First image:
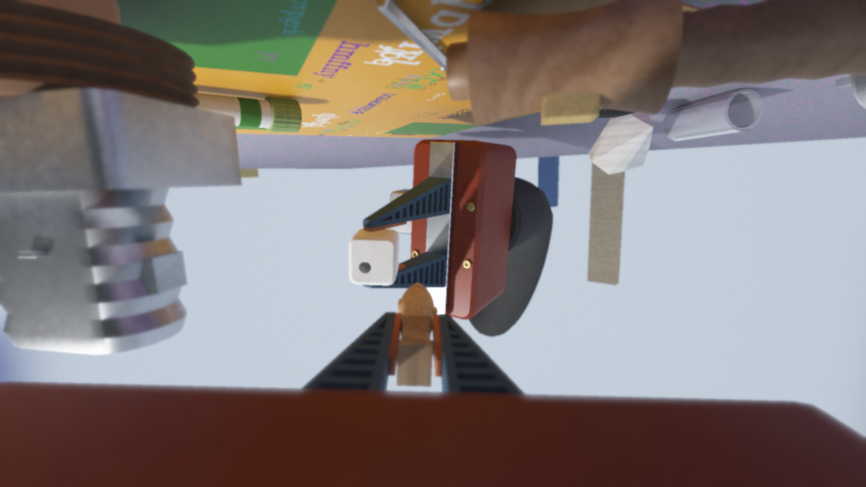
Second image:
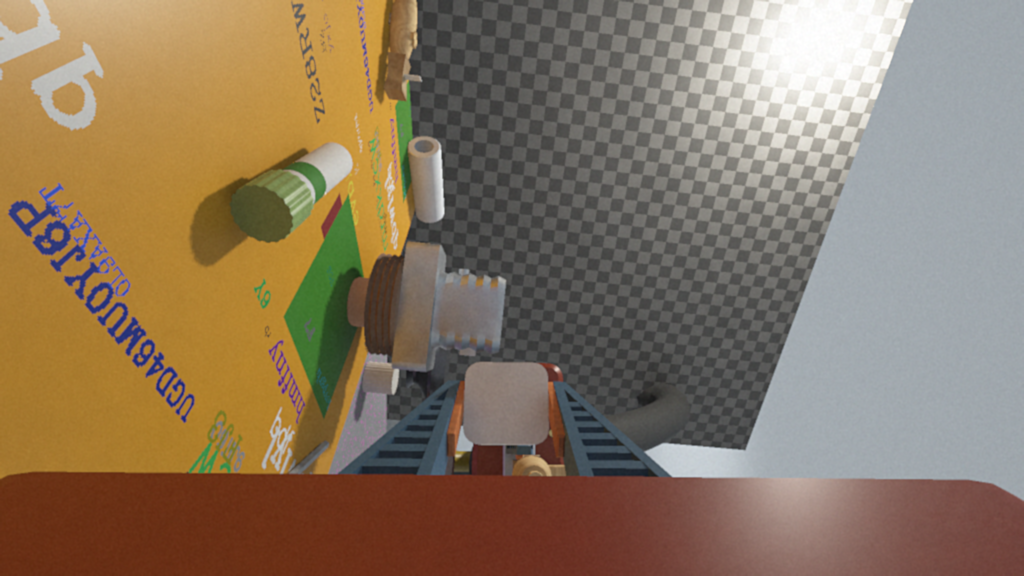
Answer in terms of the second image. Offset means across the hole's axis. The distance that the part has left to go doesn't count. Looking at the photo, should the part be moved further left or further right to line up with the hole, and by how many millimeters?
Further left, 6.0 mm

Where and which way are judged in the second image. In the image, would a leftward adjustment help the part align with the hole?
Yes

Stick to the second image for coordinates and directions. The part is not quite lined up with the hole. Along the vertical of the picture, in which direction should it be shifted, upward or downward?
Upward

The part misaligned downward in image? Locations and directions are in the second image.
Yes
